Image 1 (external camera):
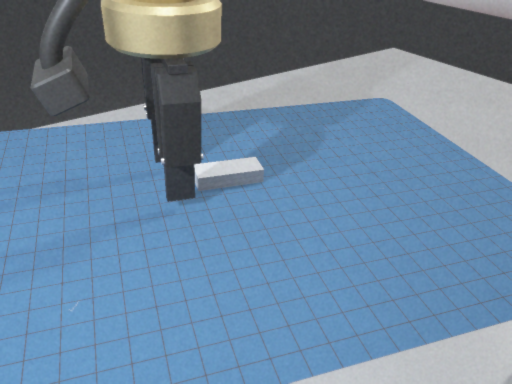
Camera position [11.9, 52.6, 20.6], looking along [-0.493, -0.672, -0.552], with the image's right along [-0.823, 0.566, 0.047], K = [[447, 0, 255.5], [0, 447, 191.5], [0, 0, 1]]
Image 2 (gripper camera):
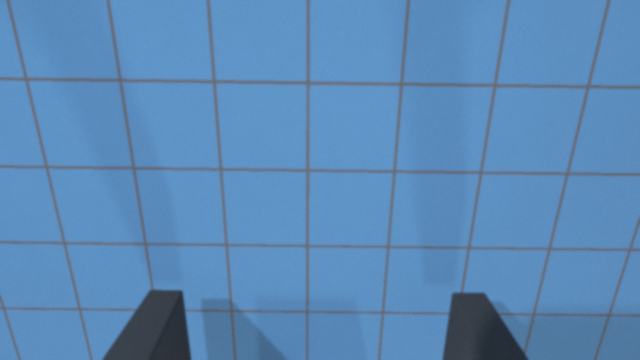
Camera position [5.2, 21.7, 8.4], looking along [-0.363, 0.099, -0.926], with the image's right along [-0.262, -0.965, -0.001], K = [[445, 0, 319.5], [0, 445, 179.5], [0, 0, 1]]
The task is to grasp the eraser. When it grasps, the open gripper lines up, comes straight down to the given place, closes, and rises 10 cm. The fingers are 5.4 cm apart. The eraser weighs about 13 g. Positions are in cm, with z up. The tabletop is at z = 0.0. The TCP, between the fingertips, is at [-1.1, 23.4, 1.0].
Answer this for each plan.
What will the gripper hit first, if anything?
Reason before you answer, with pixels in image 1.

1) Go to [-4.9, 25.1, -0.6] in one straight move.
Path of the gripper's tip: [173, 177] to [224, 190]
Height above the table: 1.0 cm to -0.6 cm
After 2.8 cm, a finger hits the table at [210, 168].
Answer: The table
